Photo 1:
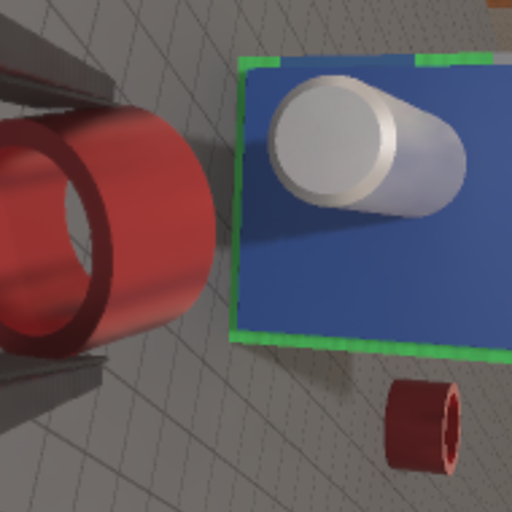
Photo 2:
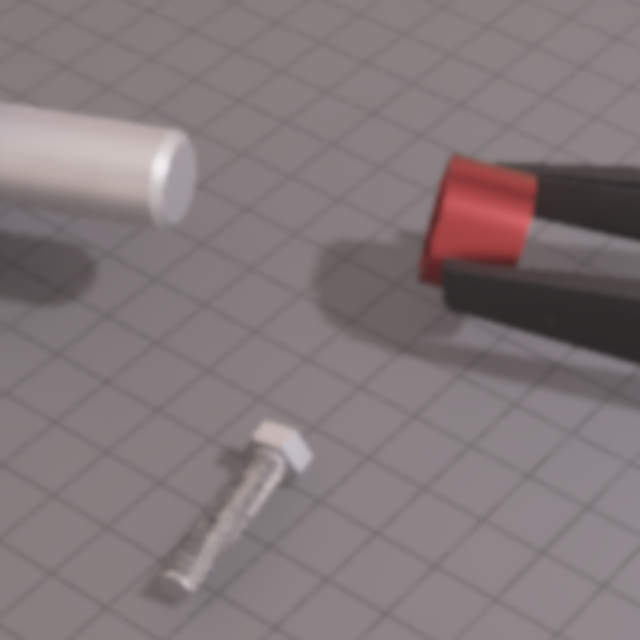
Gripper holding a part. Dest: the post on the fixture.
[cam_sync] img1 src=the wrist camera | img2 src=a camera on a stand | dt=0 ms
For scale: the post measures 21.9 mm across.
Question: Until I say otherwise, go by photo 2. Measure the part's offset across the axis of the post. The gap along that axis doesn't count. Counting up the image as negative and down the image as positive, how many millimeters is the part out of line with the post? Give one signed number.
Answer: -1.2 mm
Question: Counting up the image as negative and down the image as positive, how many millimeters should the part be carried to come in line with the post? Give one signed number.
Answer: +1.2 mm
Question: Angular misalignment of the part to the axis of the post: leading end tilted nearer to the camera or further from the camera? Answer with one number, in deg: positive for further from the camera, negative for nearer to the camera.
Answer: -20
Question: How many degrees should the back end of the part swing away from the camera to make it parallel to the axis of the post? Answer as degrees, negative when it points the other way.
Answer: -20
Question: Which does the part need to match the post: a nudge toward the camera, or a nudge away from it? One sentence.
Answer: It needs a nudge toward the camera.
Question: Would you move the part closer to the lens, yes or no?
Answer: Yes
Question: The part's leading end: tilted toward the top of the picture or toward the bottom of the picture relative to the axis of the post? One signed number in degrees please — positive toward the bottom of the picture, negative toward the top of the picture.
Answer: -6
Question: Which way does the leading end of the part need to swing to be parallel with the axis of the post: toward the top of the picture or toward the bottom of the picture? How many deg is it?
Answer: down, 6 degrees
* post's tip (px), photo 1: (327, 139)
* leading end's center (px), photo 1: (127, 216)
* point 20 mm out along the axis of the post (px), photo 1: (290, 128)
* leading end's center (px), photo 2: (434, 217)
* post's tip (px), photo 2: (179, 182)
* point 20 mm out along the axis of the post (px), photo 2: (266, 196)
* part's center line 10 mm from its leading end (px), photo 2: (478, 229)
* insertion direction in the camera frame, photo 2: [-0.97, -0.16, 0.18]
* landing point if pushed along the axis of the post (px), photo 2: (210, 181)
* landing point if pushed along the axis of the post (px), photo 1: (258, 225)
